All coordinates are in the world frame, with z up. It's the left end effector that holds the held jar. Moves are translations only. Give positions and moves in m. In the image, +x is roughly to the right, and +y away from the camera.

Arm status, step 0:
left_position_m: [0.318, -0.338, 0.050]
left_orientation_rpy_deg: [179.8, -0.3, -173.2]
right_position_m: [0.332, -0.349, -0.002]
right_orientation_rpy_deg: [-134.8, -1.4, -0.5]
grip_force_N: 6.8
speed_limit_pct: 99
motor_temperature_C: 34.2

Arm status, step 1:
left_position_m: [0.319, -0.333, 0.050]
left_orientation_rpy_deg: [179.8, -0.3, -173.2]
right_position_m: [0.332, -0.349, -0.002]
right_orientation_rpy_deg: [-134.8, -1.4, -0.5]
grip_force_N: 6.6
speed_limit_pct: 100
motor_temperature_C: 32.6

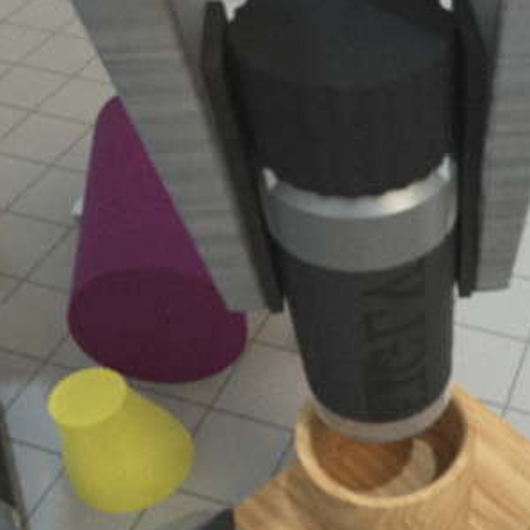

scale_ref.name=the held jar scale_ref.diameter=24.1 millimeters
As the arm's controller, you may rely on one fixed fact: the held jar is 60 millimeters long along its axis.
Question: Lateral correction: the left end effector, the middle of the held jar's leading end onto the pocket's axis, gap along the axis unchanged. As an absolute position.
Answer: [0.319, -0.336, 0.050]

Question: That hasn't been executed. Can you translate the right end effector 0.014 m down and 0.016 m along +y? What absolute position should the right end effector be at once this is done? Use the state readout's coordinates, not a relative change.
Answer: [0.332, -0.333, -0.016]

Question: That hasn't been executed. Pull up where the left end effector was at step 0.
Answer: [0.318, -0.338, 0.050]

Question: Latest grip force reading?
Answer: 6.6 N
